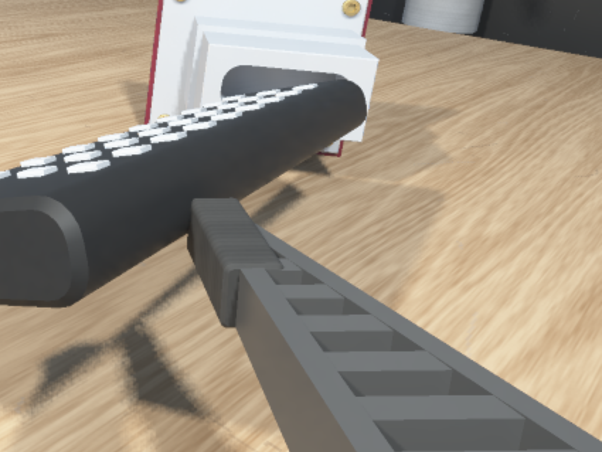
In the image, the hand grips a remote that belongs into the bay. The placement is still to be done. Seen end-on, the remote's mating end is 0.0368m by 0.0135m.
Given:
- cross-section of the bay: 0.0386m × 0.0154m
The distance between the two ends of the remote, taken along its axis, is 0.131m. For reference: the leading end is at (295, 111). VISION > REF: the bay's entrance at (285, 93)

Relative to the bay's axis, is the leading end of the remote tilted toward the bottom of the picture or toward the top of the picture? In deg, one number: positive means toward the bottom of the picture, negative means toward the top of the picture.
+5

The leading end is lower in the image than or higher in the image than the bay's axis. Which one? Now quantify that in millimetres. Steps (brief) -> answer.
Leading end at (295, 111), bay at (285, 93)
Gap along the axis ≈ 24.8 mm
Pushed straight in, it lands at (278, 87)
Its miss has a component of 5.8 px toward the top of the picture
Scale that way ≈ 3.19 px/mm
Offset = 5.8 / 3.19 = 1.8 mm
=> Higher, 1.8 mm

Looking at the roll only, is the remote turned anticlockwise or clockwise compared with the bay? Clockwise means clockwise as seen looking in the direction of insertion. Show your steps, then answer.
Across its leading end, its midline runs from (291, 91) to (299, 130)
Matched to the bay, that would run from (298, 91) to (292, 130)
So it's rolled about 20° anticlockwise
=> Anticlockwise

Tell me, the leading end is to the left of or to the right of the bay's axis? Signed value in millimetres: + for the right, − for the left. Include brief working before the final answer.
Leading end at (295, 111), bay at (285, 93)
Gap along the axis ≈ 24.8 mm
Pushed straight in, it lands at (278, 87)
Its miss has a component of 7.4 px to the left
Scale that way ≈ 3.42 px/mm
Offset = 7.4 / 3.42 = 2.2 mm
=> -2.2

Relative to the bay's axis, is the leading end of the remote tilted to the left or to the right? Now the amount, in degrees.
Right, 29°

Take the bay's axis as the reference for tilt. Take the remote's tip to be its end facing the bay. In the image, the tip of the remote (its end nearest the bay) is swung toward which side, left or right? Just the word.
right

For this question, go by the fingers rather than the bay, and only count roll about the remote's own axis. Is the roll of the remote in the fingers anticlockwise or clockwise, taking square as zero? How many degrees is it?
Anticlockwise, 13°
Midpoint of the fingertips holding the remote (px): (33, 226)
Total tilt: 30°
